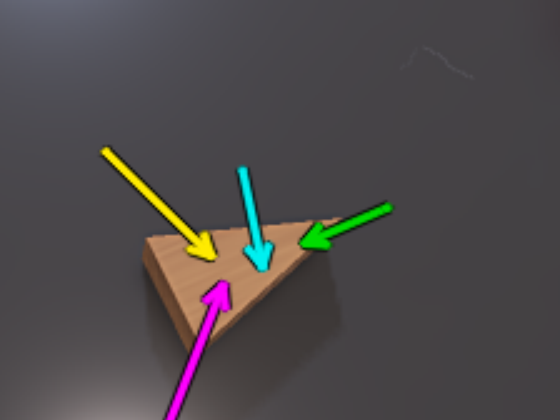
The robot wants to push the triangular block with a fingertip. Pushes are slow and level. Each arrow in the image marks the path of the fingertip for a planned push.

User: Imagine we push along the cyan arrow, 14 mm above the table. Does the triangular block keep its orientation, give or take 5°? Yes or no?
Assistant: No
